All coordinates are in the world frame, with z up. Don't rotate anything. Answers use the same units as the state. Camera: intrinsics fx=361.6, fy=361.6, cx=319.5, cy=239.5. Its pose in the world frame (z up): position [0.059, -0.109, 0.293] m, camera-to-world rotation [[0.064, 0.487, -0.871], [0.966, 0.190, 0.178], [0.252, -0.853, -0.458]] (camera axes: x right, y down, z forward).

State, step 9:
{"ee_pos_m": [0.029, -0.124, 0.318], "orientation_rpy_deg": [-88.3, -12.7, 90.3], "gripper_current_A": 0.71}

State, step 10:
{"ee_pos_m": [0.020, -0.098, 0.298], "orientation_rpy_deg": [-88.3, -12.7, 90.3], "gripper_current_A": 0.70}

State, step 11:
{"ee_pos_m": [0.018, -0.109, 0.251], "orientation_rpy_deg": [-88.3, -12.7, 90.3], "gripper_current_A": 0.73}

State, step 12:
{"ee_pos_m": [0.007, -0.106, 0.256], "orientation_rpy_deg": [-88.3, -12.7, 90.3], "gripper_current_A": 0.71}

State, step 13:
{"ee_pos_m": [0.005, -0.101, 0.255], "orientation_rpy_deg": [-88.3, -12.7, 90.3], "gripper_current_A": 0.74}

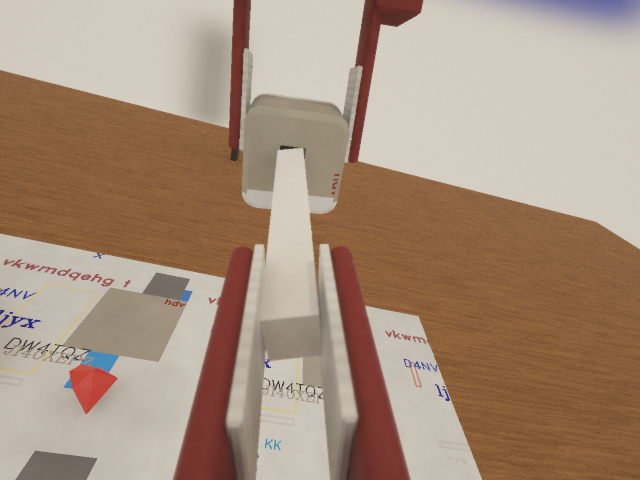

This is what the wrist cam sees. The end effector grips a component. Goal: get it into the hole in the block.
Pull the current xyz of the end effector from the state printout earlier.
[0.005, -0.101, 0.255]
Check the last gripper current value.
0.74 A
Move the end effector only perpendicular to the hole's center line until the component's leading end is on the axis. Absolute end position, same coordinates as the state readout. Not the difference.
[0.005, -0.101, 0.255]
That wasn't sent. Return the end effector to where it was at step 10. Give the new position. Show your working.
Now at [0.005, -0.101, 0.255]
Move by [0.015, 0.003, 0.043]
x: 0.005 + 0.015 = 0.020
y: -0.101 + 0.003 = -0.098
z: 0.255 + 0.043 = 0.298
Final answer: [0.020, -0.098, 0.298]
